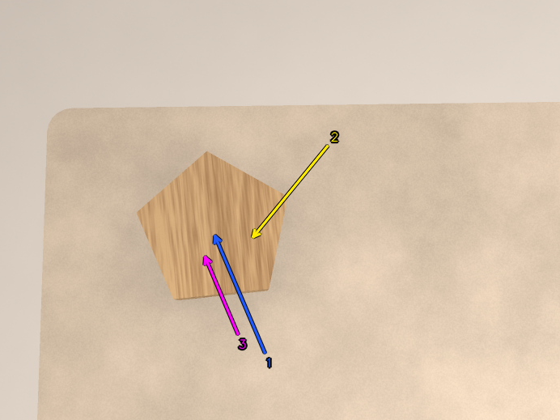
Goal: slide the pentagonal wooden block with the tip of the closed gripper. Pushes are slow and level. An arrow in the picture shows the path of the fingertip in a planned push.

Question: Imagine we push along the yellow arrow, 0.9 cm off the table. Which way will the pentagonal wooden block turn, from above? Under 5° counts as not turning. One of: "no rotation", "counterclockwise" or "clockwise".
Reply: clockwise
